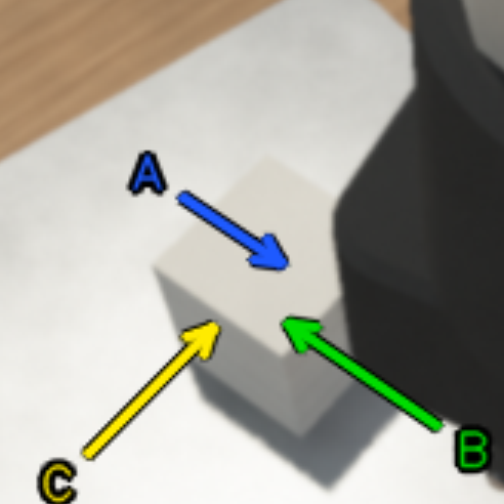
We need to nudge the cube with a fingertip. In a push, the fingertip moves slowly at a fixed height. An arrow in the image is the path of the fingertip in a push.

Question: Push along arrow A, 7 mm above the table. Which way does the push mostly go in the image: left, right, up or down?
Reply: right

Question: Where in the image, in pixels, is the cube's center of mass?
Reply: [284, 296]

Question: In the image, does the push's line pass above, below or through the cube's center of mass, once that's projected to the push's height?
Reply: Above it

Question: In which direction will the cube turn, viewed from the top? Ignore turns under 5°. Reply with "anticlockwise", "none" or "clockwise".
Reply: clockwise
